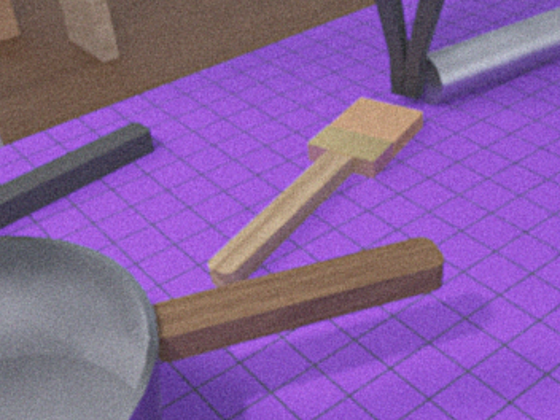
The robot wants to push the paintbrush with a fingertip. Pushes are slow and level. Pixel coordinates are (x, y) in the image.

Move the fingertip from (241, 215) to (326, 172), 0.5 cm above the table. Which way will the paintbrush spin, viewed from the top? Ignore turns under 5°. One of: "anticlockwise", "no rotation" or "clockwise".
anticlockwise
